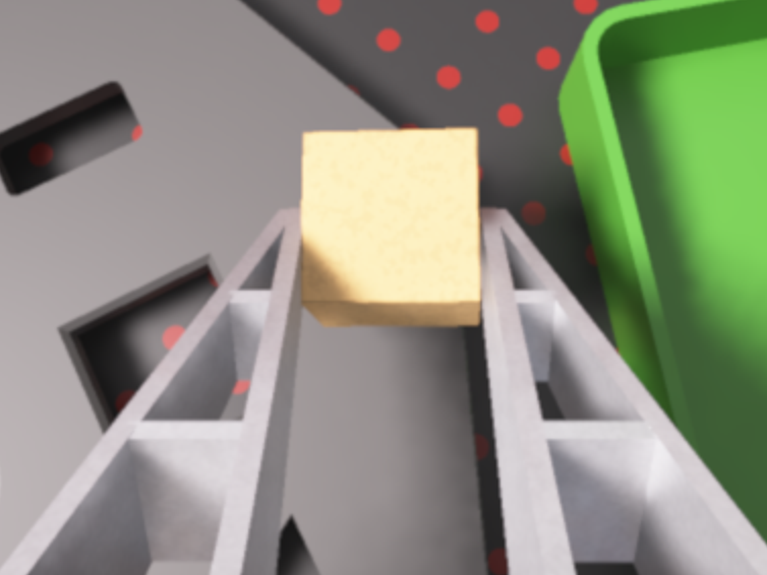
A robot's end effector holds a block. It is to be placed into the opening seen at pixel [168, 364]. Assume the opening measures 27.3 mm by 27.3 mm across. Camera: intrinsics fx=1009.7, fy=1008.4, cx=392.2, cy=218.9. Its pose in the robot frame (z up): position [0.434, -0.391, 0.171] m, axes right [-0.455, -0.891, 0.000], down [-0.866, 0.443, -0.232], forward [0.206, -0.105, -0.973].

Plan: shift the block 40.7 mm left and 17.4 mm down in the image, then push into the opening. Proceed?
Not yet. Tilt the block's back end 4.1 deg right, pivoting on its leading end. Turn it 27.1 deg counterclockwise, as seen from its back end. Then make that move, and push it straight in.
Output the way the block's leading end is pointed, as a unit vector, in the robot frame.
[-0.04, -0.06, -1.00]
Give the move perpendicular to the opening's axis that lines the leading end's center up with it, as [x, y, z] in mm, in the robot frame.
[3.0, 44.1, 0.0]
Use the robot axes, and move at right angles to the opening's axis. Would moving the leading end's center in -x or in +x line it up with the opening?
+x
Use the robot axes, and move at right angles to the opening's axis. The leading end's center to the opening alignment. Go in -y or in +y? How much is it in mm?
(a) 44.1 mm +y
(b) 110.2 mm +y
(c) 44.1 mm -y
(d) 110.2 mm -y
a
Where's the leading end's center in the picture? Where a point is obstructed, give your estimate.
[400, 250]
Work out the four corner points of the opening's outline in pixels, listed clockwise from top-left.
[66, 330], [206, 261], [272, 399], [128, 472]
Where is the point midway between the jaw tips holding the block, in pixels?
[392, 230]
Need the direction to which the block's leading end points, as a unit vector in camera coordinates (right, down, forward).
[0.07, 0.24, 0.97]
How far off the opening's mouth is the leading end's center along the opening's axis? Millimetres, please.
Unclear from nearly end-on: about 1 to 20 mm. A side view would help.
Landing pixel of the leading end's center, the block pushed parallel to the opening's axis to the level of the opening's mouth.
[400, 266]
